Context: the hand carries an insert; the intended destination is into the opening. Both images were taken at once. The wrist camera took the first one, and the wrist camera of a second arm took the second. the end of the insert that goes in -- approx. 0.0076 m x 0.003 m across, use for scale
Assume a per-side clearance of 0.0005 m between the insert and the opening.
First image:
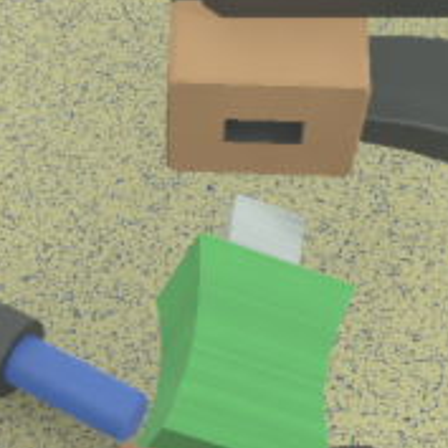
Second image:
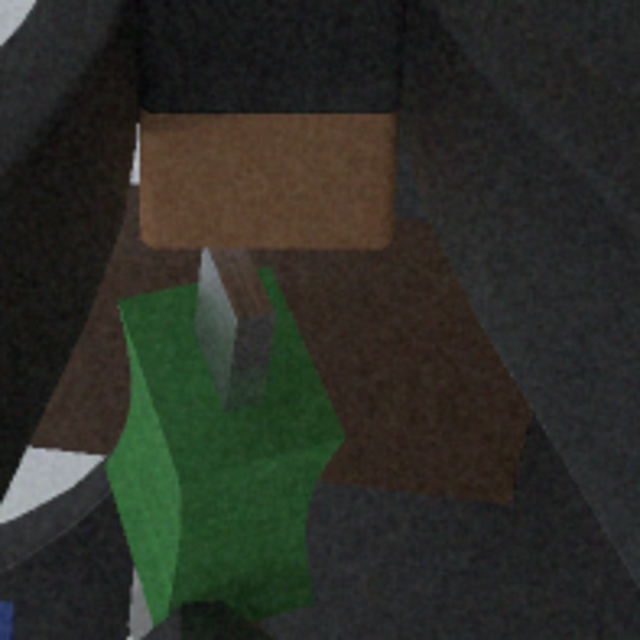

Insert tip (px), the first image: (265, 213)
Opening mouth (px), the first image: (263, 132)
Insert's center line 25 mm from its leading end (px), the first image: (232, 424)
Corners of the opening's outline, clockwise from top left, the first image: (224, 119), (305, 121), (301, 144), (223, 142)
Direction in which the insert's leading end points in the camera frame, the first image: [0.17, -0.81, 0.56]
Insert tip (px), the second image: (239, 276)
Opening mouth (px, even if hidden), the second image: (261, 148)
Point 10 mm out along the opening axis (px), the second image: (258, 259)
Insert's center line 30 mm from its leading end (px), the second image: (207, 525)
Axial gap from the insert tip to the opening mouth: 11.5 mm
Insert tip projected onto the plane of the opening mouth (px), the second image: (241, 149)
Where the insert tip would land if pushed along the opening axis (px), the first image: (265, 124)
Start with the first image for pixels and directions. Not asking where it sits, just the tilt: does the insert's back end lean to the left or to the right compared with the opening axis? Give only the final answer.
Left
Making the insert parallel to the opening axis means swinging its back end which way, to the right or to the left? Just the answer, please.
Right
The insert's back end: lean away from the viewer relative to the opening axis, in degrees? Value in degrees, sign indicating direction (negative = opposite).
-5
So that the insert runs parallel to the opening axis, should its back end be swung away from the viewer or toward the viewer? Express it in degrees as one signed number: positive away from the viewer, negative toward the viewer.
5
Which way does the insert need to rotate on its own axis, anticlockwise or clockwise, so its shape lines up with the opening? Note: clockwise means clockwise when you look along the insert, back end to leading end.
Anticlockwise
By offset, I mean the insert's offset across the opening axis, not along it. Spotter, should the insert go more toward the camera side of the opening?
No
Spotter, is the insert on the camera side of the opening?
Yes
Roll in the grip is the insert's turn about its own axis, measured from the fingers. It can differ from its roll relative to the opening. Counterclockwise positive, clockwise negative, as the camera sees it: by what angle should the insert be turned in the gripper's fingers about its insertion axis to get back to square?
20°
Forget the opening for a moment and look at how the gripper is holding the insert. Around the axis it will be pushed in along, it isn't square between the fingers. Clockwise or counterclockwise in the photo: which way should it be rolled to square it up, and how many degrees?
counterclockwise, 20 degrees
